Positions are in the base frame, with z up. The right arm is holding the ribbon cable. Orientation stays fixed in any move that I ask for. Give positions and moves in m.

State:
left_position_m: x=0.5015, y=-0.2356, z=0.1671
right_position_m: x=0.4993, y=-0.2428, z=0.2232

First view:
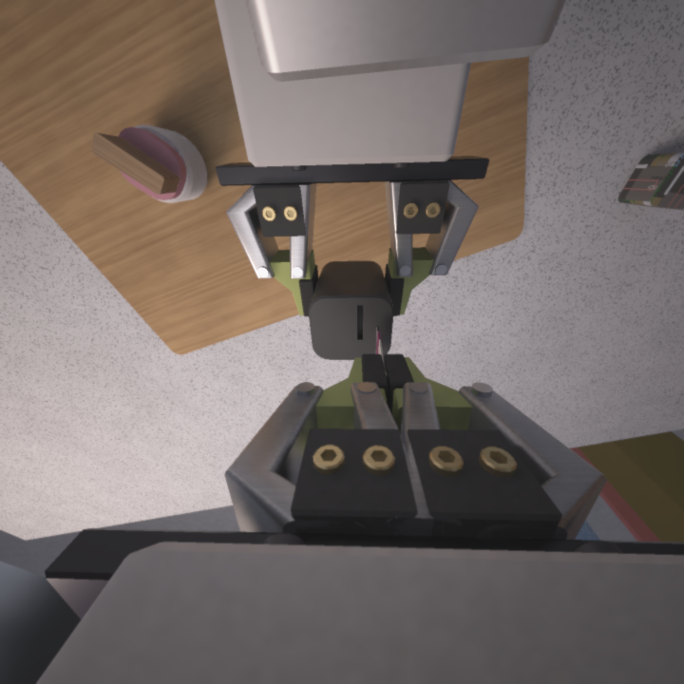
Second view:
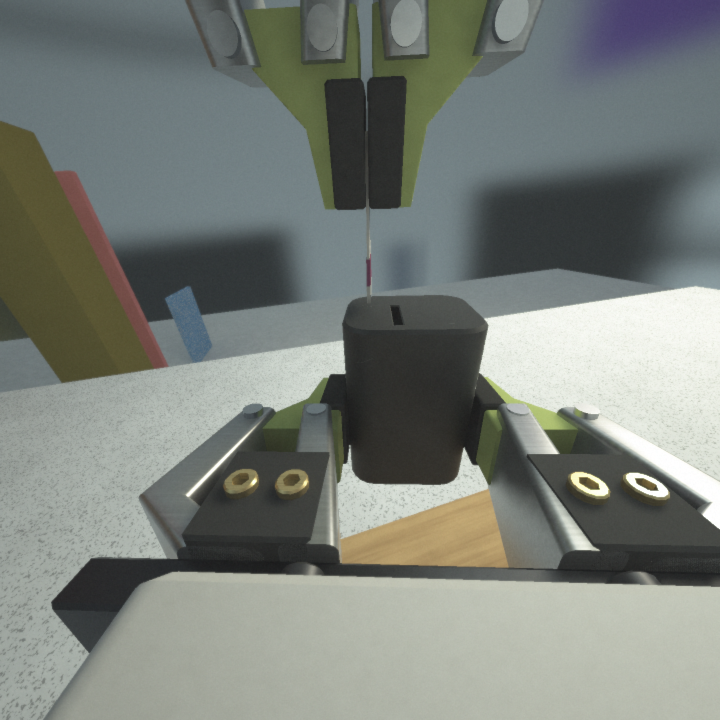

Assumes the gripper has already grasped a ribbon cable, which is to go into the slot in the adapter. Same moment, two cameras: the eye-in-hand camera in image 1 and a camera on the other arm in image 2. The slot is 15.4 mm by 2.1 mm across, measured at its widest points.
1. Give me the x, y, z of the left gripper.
x=0.5015, y=-0.2356, z=0.1671
